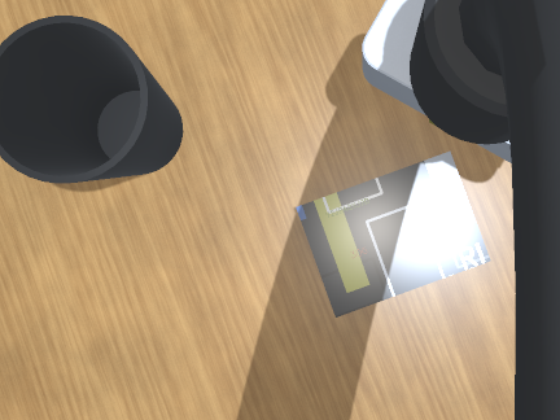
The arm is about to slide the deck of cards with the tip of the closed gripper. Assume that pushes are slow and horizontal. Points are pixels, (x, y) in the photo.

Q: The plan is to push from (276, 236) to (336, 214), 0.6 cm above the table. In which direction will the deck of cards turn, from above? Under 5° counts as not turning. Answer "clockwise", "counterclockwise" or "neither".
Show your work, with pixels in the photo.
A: In the photo, it goes mostly right.
The center of mass is at (392, 233).
The push's line passes above the center of mass.
Pushing right, above the center of mass, turns it clockwise.
Answer: clockwise
